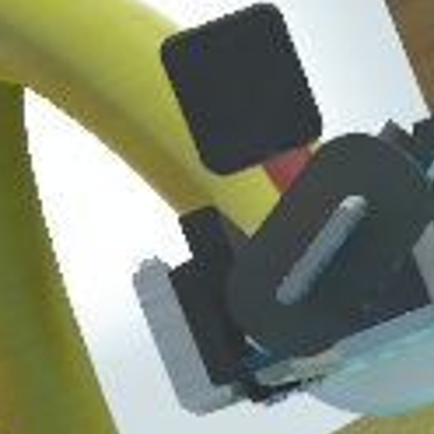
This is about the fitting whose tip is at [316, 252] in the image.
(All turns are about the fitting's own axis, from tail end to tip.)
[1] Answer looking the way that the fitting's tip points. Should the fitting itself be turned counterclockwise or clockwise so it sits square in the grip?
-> Counterclockwise
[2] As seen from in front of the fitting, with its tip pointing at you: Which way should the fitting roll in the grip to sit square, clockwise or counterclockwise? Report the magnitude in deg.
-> Clockwise, 31°
